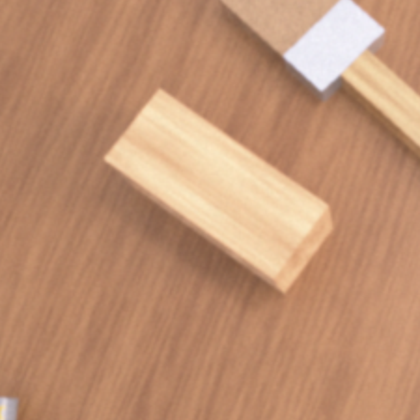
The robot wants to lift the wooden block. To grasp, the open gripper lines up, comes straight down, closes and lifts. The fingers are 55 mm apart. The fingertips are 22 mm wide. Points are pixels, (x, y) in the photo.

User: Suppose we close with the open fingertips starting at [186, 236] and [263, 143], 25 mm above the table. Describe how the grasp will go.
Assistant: It's held firmly, and lifts cleanly.
